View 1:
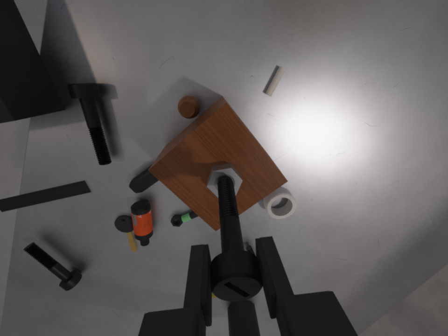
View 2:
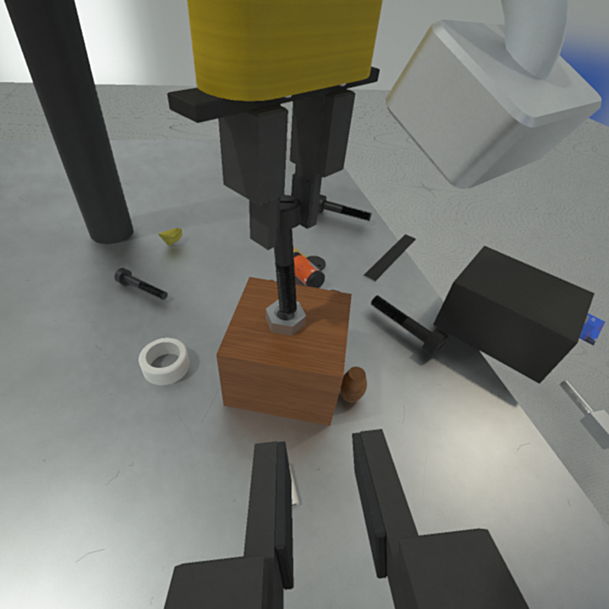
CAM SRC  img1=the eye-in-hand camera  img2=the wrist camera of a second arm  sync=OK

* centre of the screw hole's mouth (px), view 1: (224, 183)
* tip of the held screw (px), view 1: (225, 183)
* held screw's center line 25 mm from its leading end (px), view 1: (228, 207)
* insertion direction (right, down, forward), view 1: [-0.05, -0.40, 0.91]
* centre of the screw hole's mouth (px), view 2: (285, 312)
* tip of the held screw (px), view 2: (288, 309)
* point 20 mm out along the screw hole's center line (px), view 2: (287, 290)
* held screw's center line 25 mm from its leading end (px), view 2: (285, 278)
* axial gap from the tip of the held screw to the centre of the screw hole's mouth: 4.7 mm
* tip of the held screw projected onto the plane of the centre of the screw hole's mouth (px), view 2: (287, 314)
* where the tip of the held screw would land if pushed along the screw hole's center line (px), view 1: (225, 180)
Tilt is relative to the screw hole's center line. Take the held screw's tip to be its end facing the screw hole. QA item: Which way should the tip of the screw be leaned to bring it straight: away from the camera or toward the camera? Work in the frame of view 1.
The tip should be leaned 9° away from the camera.
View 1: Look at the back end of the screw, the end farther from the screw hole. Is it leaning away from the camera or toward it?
Away
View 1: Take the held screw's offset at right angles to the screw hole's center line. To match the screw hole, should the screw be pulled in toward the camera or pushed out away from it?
Pushed out
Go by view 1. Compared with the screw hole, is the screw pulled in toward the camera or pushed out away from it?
Pulled in
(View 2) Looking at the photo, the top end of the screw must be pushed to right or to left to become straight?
right
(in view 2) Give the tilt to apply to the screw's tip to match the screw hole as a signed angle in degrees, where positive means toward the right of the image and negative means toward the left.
-7°
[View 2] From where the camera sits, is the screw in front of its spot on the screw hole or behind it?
in front
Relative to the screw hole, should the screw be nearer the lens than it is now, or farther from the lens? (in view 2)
Farther
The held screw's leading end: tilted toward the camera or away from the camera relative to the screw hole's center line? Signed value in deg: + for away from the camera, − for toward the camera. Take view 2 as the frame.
-6
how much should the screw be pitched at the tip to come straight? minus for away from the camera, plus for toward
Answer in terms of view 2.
-6°
